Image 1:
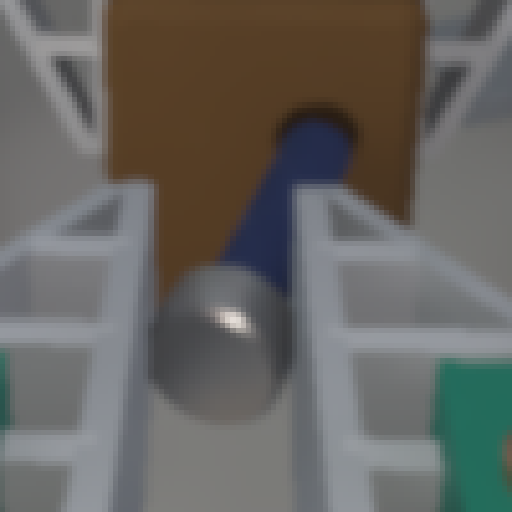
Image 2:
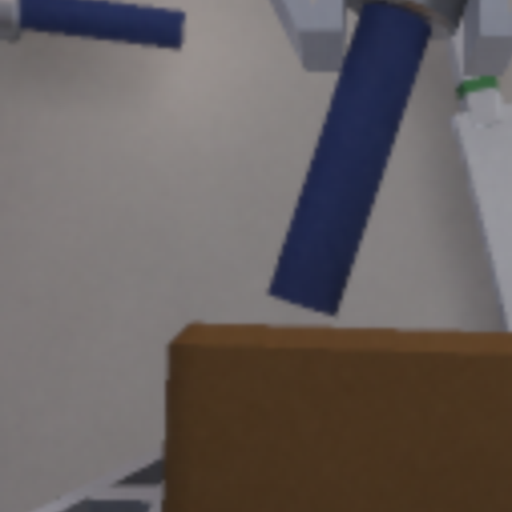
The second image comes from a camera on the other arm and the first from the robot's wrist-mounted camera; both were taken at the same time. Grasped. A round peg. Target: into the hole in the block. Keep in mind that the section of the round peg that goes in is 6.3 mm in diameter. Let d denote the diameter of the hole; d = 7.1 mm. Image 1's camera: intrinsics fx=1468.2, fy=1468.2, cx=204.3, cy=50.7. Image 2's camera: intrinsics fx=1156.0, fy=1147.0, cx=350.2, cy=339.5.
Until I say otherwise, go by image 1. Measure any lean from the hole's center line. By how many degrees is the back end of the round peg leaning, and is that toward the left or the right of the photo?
16°, toward the left.
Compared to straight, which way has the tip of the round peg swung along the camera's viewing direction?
Away from the camera
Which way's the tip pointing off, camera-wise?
Away from the camera.
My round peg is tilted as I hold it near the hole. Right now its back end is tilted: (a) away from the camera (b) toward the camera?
b
